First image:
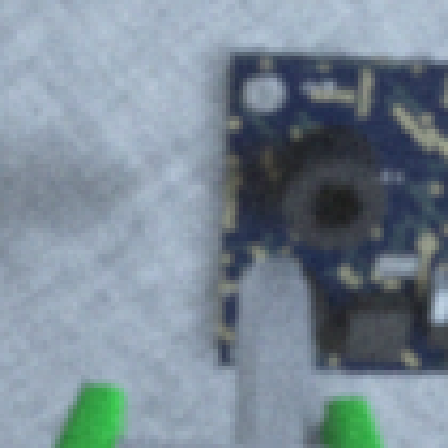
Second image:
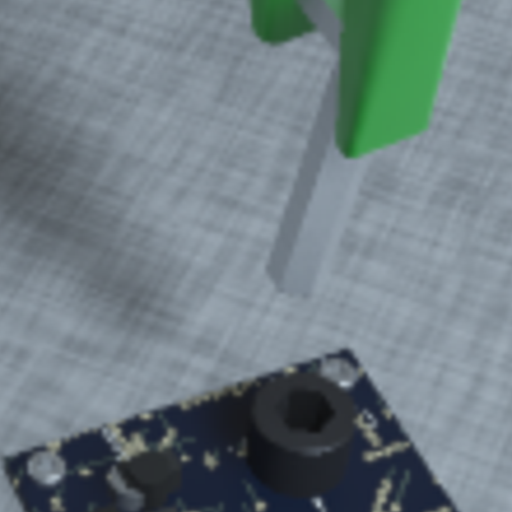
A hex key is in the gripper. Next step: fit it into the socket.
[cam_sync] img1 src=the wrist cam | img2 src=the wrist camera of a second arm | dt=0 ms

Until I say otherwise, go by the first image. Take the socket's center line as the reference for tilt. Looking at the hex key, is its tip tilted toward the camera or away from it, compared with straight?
away

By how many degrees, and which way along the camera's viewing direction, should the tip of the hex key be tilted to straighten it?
9° toward the camera

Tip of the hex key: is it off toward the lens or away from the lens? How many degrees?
Away from the lens, 9°

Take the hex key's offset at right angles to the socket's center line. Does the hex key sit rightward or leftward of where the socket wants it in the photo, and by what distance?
Leftward, 9.6 mm

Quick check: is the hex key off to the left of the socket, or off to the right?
It's off to the left.

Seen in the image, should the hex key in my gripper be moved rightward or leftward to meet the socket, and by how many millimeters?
Rightward, 9.6 mm

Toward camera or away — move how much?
1.6 mm away from the camera.
